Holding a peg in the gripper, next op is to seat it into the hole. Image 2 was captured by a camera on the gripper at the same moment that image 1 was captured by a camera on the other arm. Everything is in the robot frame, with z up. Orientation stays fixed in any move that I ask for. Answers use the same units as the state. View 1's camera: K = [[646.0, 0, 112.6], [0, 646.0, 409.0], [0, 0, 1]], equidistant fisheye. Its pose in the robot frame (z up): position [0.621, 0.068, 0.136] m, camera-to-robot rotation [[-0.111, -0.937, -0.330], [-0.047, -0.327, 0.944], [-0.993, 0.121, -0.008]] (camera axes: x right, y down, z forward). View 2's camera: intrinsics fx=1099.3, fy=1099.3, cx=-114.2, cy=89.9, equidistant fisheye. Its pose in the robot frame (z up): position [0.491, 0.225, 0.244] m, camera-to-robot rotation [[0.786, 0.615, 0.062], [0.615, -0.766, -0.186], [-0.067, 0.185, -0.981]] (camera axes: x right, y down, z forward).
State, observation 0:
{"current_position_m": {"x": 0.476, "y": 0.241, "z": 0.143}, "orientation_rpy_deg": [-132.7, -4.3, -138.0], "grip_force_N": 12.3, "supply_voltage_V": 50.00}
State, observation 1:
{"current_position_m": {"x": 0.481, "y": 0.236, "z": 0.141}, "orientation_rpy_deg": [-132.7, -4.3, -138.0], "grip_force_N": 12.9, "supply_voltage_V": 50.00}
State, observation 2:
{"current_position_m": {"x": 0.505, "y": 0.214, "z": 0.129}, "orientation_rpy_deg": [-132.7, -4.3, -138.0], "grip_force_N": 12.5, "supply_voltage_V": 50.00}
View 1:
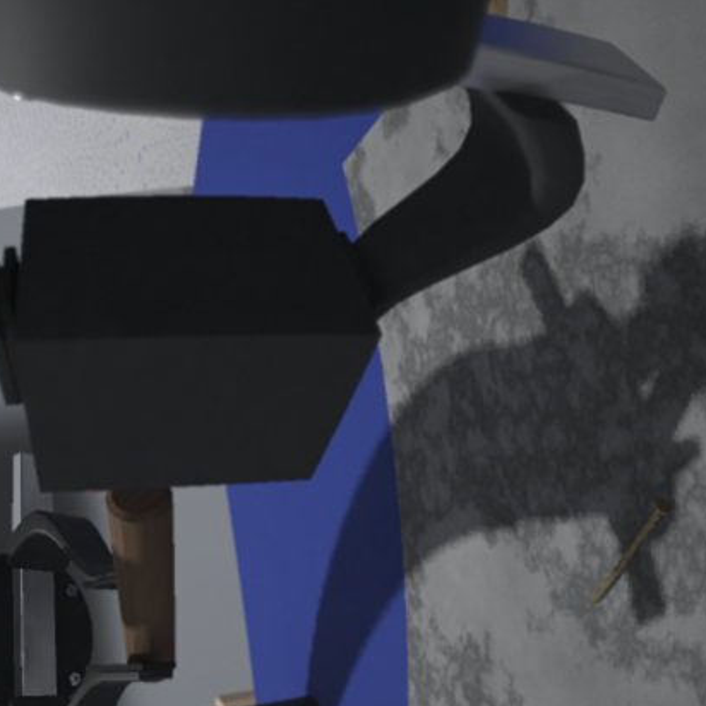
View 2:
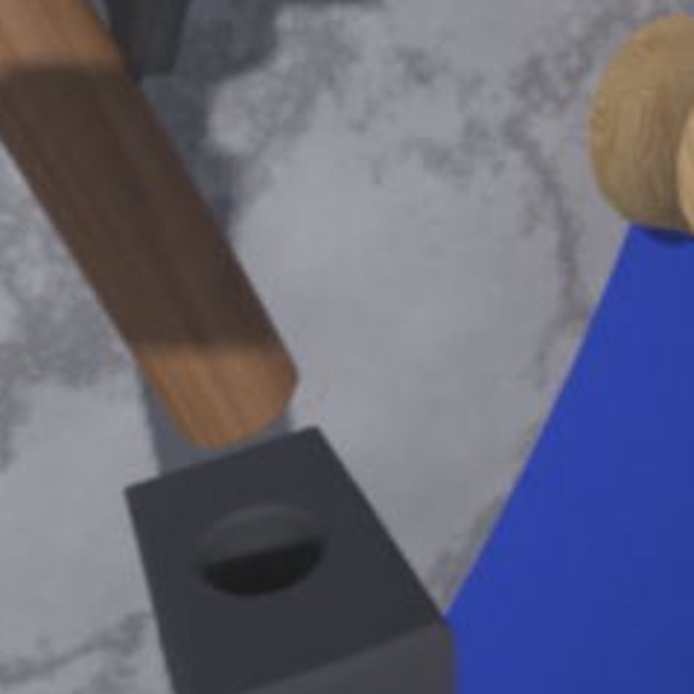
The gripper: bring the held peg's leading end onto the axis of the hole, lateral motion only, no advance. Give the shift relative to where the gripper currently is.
{"x": 0.000, "y": 0.000, "z": -0.006}
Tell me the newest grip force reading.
12.5 N
